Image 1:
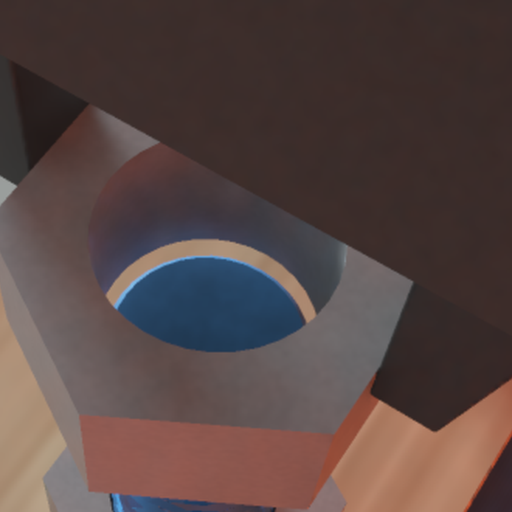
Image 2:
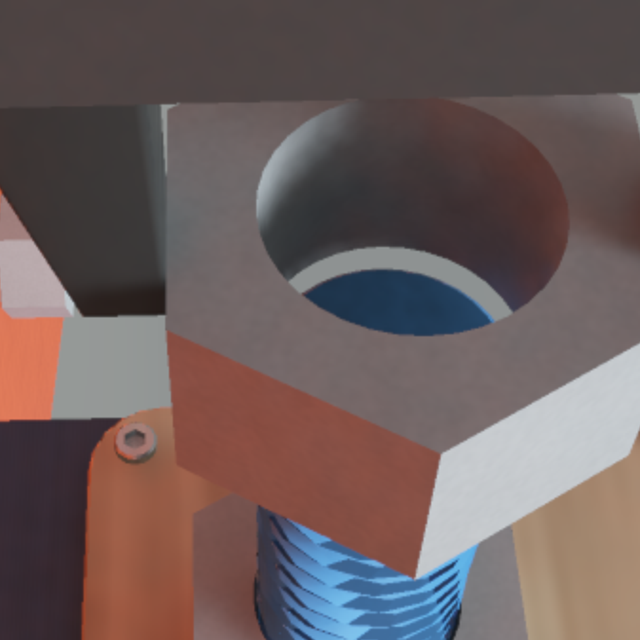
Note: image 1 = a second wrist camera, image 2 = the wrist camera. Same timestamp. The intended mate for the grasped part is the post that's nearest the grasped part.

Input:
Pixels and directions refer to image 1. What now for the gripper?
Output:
It's lined up and straight, so push it straight on.
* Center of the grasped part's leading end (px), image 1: [207, 334]
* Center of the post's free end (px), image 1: [207, 341]
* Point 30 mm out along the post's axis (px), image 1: [225, 151]
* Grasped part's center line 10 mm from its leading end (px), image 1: [212, 280]
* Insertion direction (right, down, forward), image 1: [0.05, 0.48, 0.88]
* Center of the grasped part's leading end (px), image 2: [391, 354]
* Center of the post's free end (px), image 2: [389, 365]
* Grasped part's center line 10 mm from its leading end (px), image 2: [402, 273]
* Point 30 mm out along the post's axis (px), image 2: [428, 82]
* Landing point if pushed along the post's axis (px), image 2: [389, 365]
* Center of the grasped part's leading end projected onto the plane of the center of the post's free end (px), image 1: [206, 341]
